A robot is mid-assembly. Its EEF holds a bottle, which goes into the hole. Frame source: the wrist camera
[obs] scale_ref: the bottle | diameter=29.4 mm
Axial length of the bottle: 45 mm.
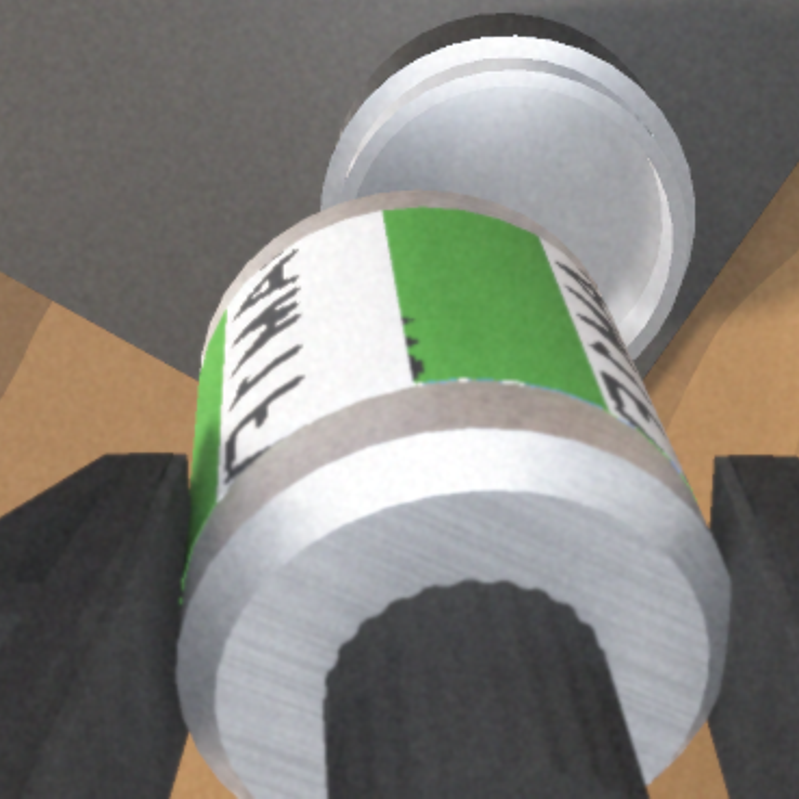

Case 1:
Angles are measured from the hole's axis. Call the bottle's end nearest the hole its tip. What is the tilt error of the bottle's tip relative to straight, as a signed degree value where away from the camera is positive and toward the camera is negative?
-9°

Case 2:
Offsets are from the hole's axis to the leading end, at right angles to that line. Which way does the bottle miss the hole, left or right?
left

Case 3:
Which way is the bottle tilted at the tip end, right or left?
Left

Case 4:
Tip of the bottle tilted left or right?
Left

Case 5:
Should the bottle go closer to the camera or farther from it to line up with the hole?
Farther

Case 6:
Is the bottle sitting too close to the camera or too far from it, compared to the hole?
Too close

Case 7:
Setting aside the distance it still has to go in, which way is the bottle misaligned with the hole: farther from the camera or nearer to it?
Nearer
